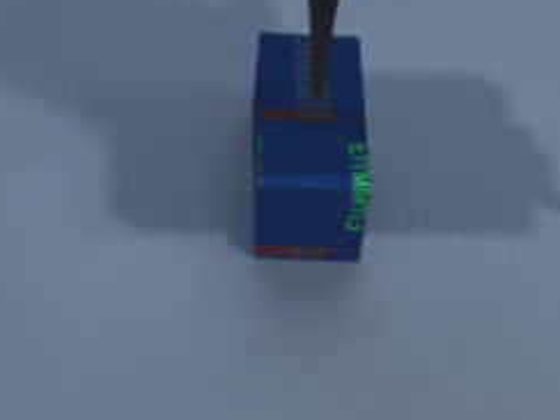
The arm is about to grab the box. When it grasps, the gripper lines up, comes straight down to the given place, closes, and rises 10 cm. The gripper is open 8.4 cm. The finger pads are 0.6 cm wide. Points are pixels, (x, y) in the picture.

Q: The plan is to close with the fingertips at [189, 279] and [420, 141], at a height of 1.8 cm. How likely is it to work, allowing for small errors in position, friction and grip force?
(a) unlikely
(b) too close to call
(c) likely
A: a
